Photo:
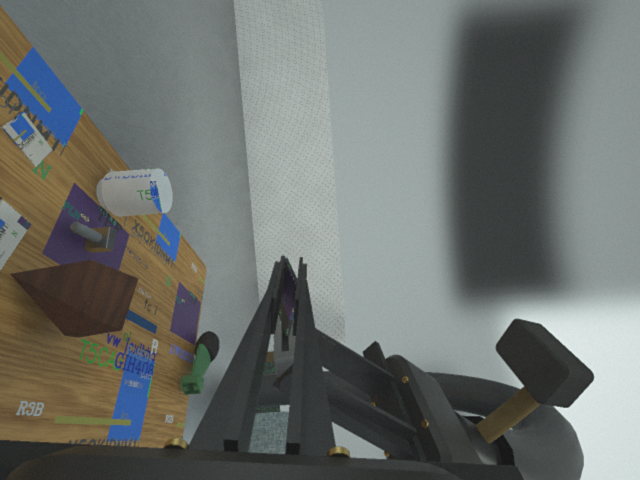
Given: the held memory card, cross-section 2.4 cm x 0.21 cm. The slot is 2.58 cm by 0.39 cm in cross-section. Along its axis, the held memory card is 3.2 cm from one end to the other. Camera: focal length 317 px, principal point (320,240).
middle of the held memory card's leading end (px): (282,320)
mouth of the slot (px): (284,334)
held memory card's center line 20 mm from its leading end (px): (287,289)
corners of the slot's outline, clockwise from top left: (281,319), (287,318), (289,350), (281,351)
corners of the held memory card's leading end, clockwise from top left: (275,305), (279,305), (289,335), (285,336)
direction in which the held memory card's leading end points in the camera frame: [-0.20, 0.88, 0.43]
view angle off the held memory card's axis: 49°
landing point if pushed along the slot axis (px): (284,336)
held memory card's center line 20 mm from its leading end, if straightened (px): (278,288)

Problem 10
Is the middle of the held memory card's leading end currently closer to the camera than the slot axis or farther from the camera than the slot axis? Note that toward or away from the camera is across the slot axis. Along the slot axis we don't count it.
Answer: closer

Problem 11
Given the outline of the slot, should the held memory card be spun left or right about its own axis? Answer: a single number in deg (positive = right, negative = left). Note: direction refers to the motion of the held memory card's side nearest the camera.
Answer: -13

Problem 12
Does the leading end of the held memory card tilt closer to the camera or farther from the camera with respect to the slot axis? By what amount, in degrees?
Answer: 4° farther

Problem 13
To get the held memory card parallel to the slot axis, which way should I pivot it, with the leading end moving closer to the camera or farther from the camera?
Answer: closer

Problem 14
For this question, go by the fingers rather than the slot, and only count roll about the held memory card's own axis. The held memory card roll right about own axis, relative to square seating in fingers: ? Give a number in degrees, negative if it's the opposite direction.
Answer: +19
